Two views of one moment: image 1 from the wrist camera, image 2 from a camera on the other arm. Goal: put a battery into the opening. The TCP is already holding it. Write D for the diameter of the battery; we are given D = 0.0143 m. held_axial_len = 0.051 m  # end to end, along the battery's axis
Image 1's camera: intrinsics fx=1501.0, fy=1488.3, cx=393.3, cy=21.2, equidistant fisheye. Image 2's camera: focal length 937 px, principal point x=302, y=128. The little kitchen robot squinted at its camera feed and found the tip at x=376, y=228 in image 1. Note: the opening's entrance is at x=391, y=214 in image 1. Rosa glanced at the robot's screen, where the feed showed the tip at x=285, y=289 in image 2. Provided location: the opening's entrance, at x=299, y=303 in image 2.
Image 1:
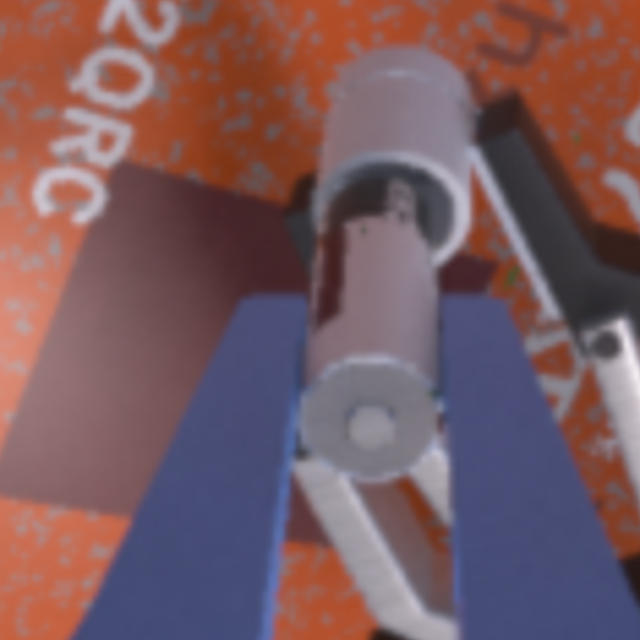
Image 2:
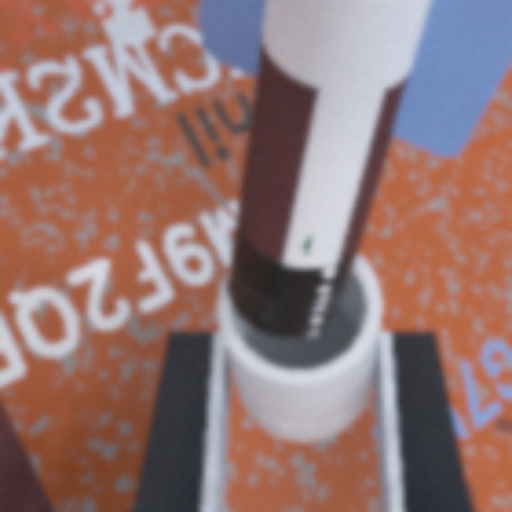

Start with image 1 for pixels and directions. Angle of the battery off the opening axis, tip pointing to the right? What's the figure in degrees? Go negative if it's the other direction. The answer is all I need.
-2

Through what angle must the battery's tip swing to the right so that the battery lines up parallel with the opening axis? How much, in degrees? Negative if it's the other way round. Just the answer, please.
2

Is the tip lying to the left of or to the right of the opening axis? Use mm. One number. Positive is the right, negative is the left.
-1.7

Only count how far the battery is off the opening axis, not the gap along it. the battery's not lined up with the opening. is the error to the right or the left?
to the left

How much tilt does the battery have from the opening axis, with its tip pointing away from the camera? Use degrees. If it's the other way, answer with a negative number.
16

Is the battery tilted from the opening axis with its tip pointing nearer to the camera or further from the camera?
further

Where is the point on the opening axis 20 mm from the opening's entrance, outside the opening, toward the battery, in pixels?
x=381, y=315

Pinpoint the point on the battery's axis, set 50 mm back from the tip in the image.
x=370, y=421

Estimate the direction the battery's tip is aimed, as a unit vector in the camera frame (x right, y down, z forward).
[0.00, -0.25, 0.97]

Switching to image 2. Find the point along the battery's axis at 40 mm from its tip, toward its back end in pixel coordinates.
x=341, y=35

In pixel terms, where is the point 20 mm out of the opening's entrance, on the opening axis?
x=294, y=231

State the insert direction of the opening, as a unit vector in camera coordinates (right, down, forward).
[0.03, 0.54, 0.84]

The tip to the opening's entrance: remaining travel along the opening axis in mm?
2.8 mm

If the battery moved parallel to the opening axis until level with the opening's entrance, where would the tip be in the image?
x=286, y=298

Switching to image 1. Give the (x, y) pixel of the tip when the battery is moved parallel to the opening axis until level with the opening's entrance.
x=377, y=214
